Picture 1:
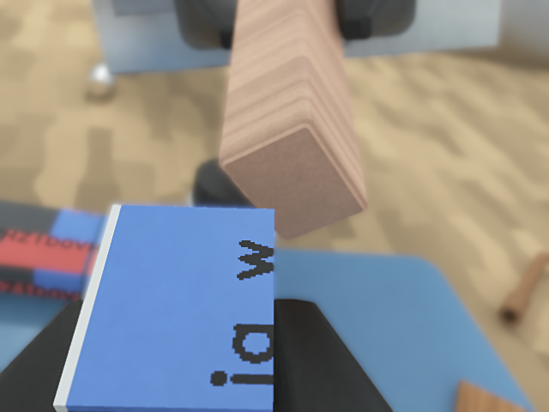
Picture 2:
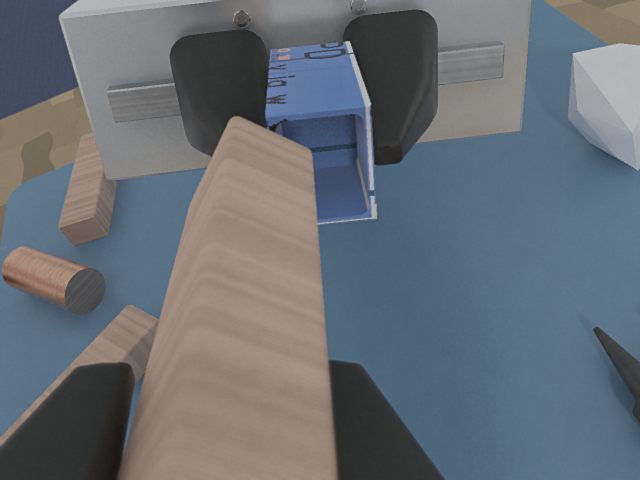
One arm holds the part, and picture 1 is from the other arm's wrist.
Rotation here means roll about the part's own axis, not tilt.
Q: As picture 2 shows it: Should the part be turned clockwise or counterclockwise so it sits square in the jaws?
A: counterclockwise
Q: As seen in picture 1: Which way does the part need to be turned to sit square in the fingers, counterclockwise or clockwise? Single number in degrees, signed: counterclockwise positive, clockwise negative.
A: -26
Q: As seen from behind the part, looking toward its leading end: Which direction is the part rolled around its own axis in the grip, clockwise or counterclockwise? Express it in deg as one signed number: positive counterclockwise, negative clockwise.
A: -26
